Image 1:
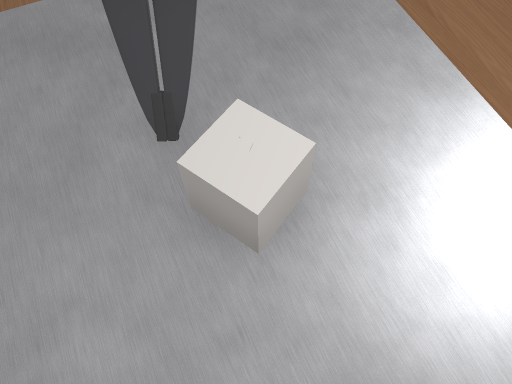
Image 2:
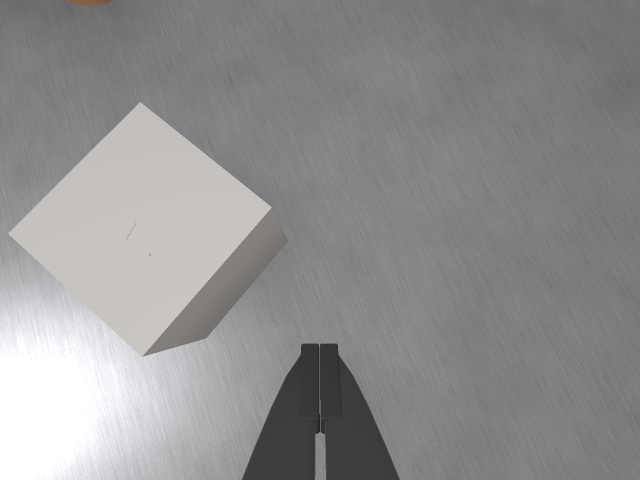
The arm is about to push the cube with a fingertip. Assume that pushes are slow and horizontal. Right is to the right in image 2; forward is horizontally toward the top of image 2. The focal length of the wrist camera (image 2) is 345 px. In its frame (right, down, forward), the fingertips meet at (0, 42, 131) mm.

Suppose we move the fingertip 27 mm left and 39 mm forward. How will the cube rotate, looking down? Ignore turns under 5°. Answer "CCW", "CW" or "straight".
CCW
